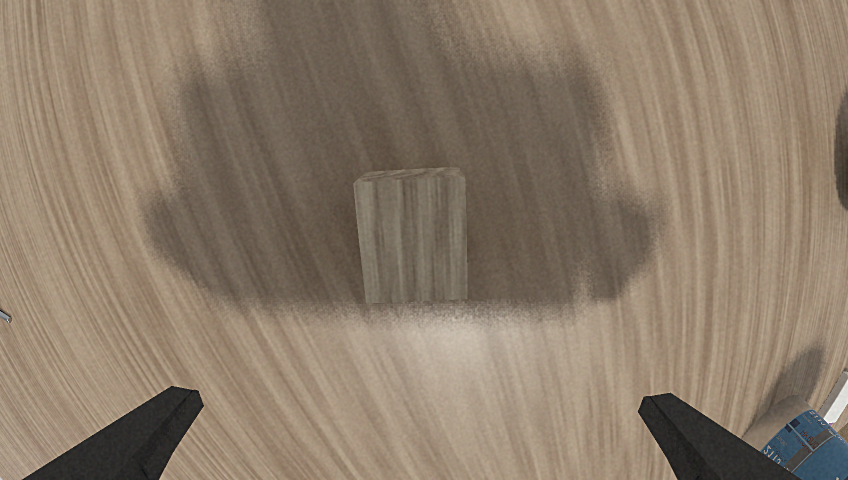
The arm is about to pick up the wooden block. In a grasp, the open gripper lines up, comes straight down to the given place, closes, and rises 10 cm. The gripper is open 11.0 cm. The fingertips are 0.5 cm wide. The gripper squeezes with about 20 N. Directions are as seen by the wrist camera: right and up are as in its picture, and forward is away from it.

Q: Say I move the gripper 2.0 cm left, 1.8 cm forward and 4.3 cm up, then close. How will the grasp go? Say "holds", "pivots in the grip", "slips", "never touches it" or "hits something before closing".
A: holds

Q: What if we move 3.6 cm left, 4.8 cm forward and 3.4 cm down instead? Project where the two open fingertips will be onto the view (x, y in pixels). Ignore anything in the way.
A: (200, 419) and (472, 443)

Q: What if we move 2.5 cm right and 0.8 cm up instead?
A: (287, 378) and (714, 361)

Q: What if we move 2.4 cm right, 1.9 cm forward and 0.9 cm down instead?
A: (313, 409) and (669, 394)
